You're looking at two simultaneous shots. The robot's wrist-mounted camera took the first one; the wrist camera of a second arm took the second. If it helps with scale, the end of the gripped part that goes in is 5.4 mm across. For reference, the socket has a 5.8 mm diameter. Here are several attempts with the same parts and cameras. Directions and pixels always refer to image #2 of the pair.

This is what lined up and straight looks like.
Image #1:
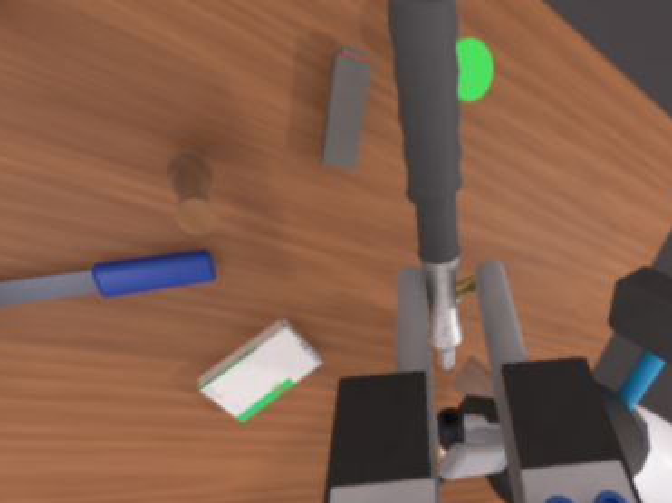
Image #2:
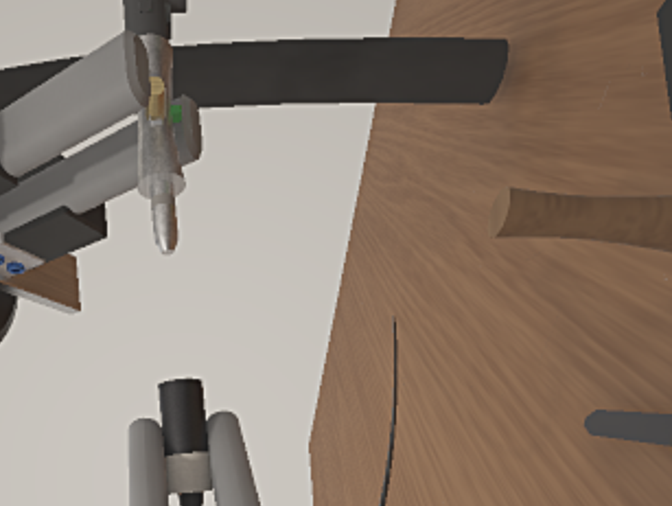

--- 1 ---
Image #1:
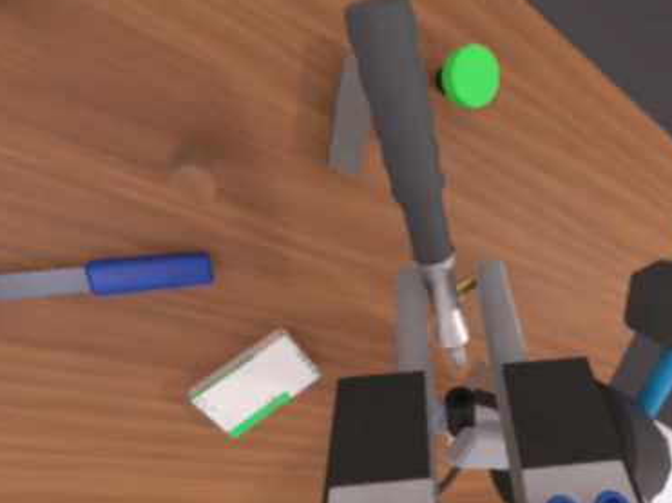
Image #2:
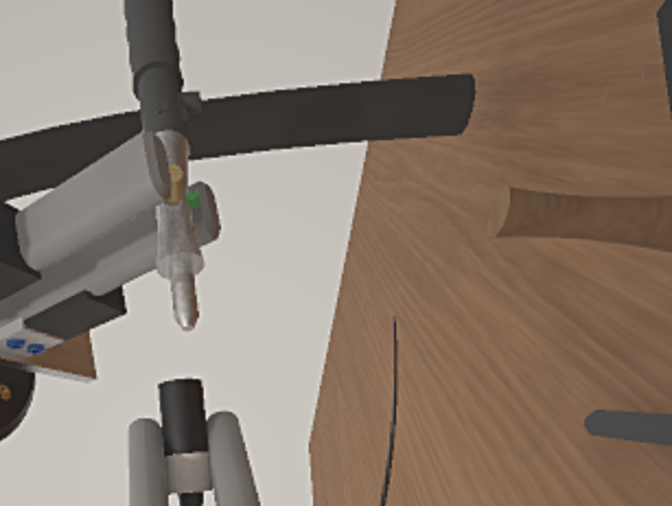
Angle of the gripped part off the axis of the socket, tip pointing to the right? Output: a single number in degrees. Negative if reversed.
1.5
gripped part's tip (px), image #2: [188, 328]
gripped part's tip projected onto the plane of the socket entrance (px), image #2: [193, 380]
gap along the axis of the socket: 11.3 mm

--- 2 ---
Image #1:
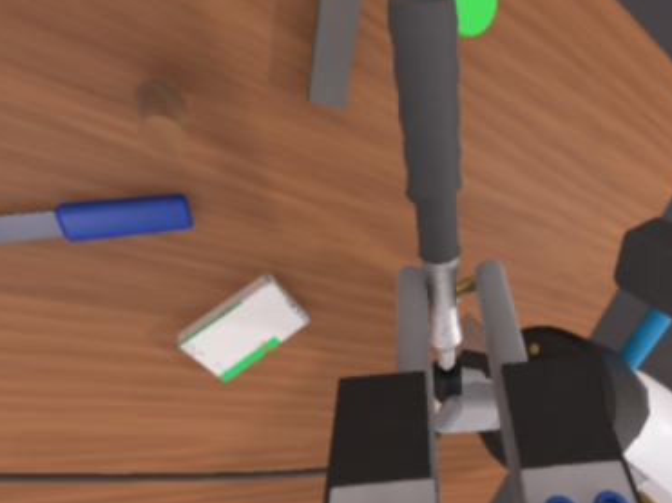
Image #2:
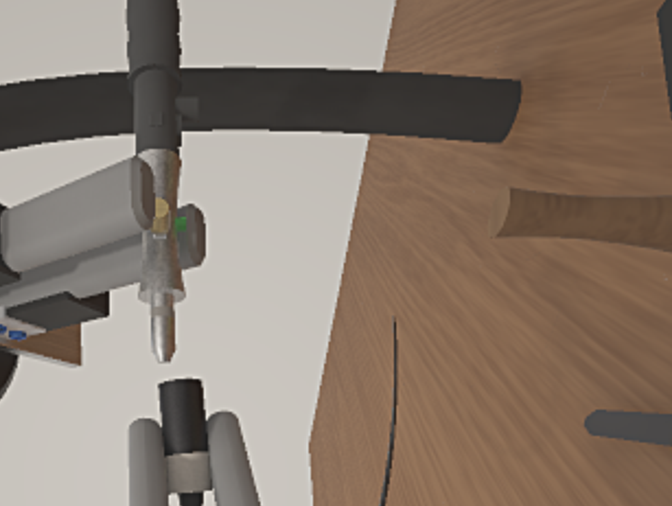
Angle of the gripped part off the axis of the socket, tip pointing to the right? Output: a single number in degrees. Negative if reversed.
-3.5
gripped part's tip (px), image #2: [164, 362]
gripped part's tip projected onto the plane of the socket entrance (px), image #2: [166, 386]
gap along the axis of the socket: 5.5 mm

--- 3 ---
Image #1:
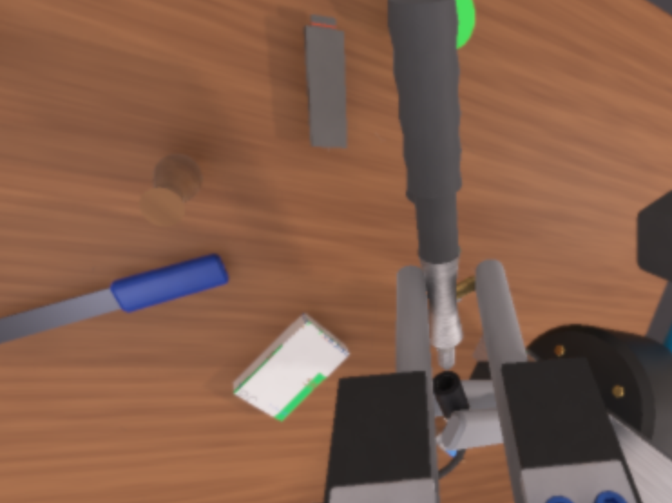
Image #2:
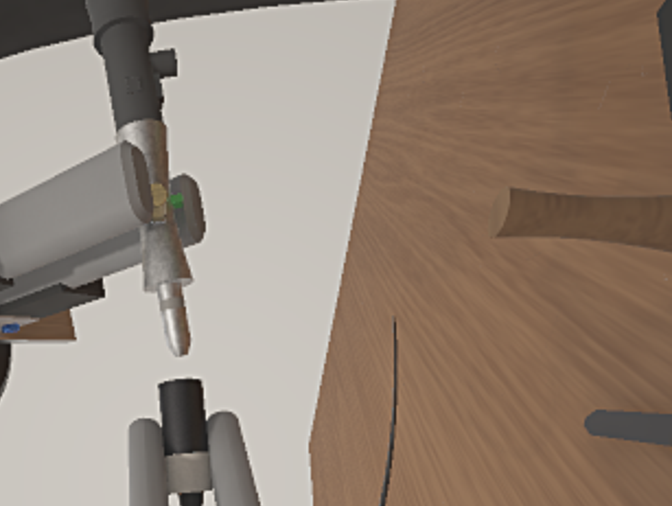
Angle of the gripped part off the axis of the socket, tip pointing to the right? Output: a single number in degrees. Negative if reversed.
5.1
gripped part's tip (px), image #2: [181, 356]
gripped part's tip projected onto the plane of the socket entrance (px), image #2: [183, 380]
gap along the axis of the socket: 5.3 mm
